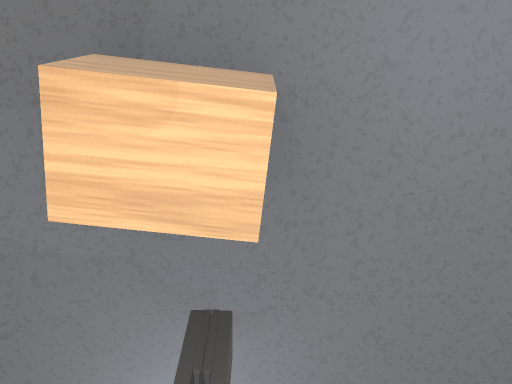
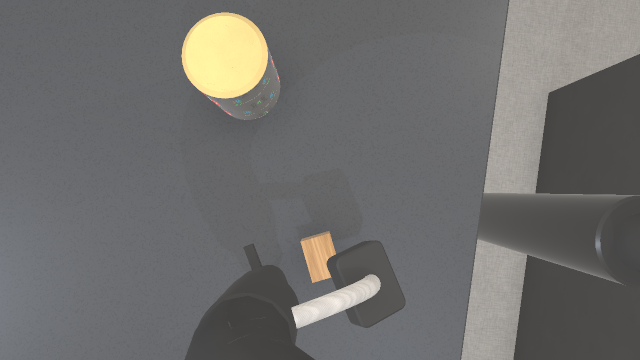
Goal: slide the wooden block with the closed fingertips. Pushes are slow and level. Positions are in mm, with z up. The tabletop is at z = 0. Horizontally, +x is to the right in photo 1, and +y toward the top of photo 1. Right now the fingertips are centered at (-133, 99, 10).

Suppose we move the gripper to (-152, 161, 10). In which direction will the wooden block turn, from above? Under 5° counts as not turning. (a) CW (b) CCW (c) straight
a
